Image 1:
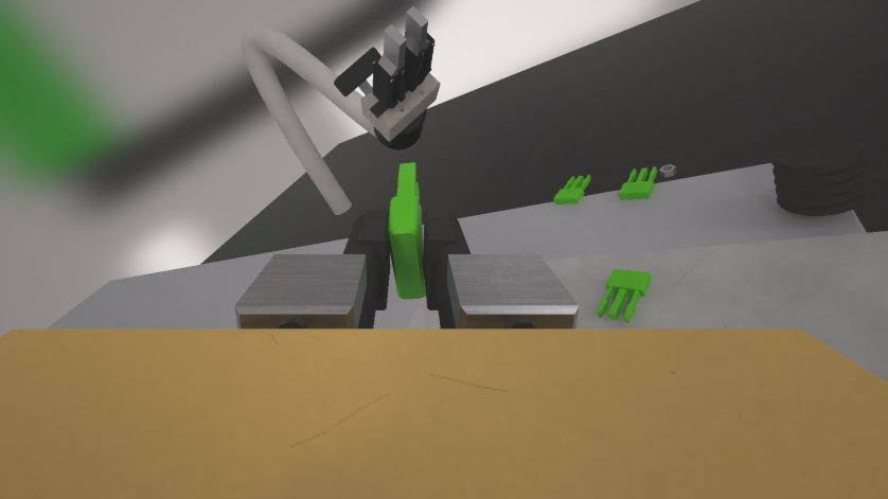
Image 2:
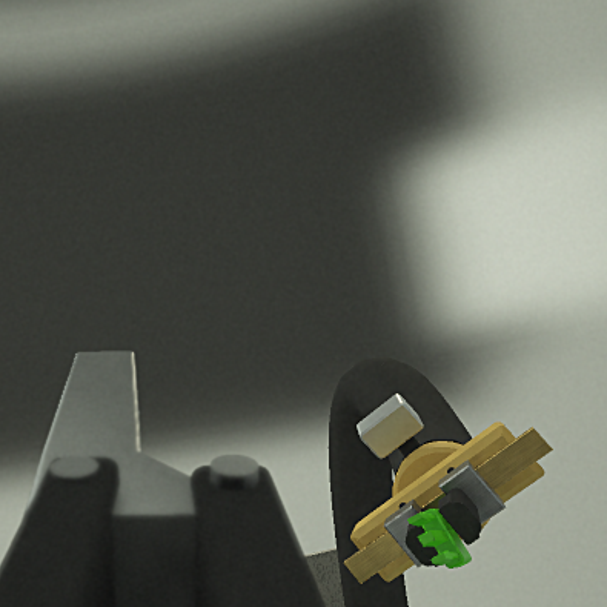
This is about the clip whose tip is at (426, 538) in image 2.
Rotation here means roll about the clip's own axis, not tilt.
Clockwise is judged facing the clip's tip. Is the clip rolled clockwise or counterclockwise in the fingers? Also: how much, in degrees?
Clockwise, 7°
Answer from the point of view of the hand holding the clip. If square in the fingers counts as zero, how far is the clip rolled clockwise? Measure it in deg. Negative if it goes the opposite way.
-7
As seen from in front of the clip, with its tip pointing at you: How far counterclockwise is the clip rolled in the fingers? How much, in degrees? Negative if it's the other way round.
-7
